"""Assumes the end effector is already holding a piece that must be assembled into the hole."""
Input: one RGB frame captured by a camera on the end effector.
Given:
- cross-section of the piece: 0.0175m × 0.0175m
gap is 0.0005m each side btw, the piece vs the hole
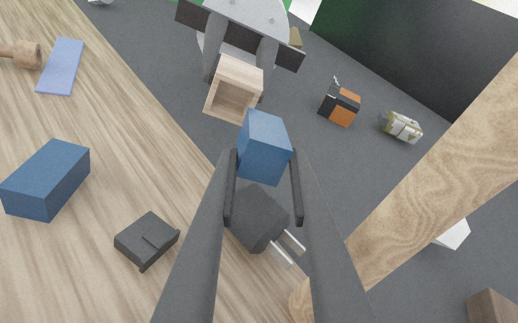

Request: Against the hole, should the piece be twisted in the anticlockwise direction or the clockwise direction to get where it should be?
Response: clockwise

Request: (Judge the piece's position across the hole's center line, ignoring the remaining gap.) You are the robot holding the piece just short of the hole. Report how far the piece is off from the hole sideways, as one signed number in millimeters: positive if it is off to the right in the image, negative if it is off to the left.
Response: +15.2 mm

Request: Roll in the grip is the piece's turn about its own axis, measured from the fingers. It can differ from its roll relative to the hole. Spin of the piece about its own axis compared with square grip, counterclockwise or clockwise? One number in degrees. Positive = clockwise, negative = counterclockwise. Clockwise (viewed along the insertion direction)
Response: +20

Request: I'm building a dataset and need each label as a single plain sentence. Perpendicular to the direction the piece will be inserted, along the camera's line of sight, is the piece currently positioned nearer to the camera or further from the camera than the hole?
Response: It is positioned further from the camera.

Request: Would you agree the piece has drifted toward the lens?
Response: No

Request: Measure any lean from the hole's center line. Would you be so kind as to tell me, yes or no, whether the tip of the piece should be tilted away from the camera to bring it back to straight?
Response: No

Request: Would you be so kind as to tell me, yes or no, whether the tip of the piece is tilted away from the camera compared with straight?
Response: Yes

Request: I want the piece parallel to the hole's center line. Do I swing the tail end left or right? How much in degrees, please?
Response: 2° left

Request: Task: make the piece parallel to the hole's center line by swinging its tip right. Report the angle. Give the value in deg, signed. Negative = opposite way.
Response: +2

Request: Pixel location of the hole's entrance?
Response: (231, 102)

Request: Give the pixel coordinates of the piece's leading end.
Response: (259, 128)

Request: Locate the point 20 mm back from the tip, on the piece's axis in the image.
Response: (261, 146)

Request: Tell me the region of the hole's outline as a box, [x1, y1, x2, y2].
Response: [209, 79, 255, 122]

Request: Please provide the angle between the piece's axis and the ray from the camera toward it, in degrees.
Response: 23

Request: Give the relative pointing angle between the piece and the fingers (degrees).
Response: 11

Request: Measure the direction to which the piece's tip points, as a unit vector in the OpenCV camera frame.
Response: [-0.06, -0.50, 0.87]

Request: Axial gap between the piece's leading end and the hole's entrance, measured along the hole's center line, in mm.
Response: 12.4 mm

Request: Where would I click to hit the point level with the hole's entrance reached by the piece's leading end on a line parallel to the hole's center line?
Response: (259, 115)

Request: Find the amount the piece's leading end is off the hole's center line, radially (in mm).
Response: 16.4
